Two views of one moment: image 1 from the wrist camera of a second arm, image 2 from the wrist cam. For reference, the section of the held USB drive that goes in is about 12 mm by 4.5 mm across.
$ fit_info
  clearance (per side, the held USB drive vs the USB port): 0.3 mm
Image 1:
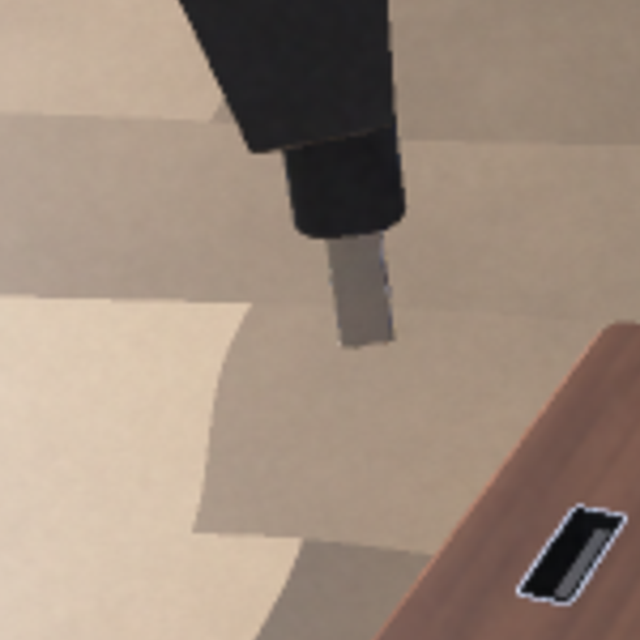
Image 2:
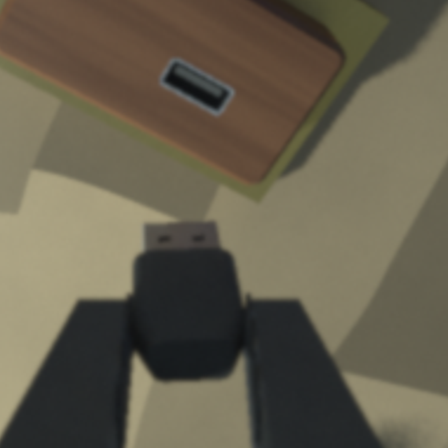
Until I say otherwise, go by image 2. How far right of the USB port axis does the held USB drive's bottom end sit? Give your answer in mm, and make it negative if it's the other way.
-5.7
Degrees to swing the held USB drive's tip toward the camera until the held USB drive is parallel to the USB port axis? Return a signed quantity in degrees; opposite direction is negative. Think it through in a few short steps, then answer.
Tip at [179, 233]
30 mm back along its center line: [190, 347]
If it were straight, that would be at [188, 348]
The difference has a component of 0.7 px toward the camera
At about 6.17 px/mm, that's 0.7 / 6.17 = 0.1 mm
Its back end leans asin(0.1 / 30) = 0° that way
So: 0
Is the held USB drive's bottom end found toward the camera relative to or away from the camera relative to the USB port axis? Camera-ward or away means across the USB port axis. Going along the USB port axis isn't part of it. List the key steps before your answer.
Image 2: tip at [179, 233], USB port at [196, 86]
Image 1: tip at [364, 307], USB port at [572, 554]
Let g be the gap along the axis, d the offset away from image 2's camera, and s the offset to the right in image 2
s ≈ -5.7 mm
In image 2 it looks 22.9 mm out along the axis: 0.34 g + 0.94 d + 0.05 s = 22.9
In image 1 it looks 23.4 mm out along the axis: 0.77 g - 0.09 d - 0.63 s = 23.4
Solving: g = 27.4 mm, d = 14.7 mm
So: Away
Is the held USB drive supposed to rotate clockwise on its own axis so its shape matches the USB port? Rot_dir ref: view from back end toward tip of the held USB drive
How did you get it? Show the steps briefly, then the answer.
Across its tip, its midline runs from [143, 234] to [216, 232]
Matched to the USB port, that would run from [147, 217] to [211, 248]
So it's rolled about 31° counterclockwise
So: Yes
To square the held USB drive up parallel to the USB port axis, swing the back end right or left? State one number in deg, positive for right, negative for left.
-1
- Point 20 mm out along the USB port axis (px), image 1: [553, 378]
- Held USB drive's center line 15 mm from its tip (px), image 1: [344, 161]
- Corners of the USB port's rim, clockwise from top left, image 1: [575, 507], [625, 517], [569, 603], [517, 593]
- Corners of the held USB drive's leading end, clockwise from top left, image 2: [142, 222], [216, 220], [216, 243], [143, 246]
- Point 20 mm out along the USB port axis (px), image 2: [203, 128]
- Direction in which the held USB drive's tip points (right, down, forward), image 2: [-0.06, -0.45, 0.89]
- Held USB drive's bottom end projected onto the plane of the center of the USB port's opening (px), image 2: [174, 161]
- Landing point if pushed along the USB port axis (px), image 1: [401, 553]
